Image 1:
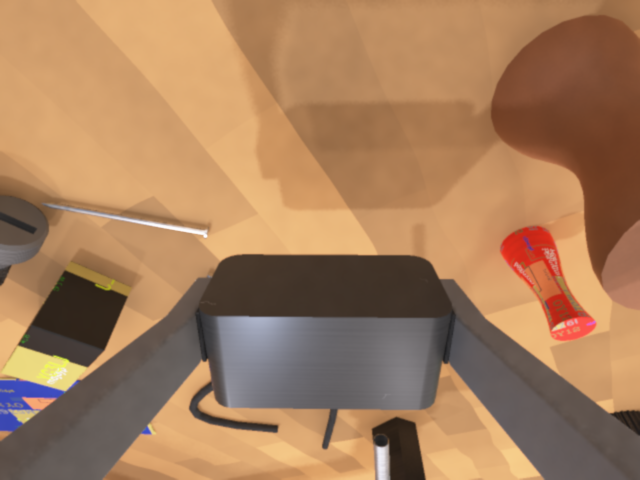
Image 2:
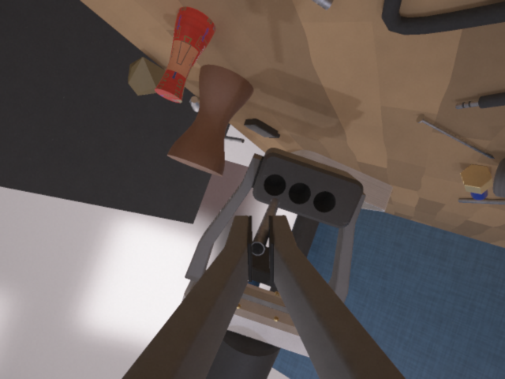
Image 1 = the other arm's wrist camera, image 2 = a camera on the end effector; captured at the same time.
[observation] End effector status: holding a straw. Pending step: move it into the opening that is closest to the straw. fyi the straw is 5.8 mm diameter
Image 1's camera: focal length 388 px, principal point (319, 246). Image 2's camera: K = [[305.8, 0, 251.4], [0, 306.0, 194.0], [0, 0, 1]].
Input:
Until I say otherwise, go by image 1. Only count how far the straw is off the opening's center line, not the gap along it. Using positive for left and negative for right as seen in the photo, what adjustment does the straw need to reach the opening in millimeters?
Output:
-0.8 mm

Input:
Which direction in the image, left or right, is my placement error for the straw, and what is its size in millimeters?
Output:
Left, 0.8 mm

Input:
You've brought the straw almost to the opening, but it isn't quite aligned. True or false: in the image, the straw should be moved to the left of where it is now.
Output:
False

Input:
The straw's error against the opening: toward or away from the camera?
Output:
Toward

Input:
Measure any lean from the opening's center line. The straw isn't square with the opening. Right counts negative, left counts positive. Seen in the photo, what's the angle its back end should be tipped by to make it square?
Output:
5°

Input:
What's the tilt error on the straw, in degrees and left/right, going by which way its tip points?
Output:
5° left
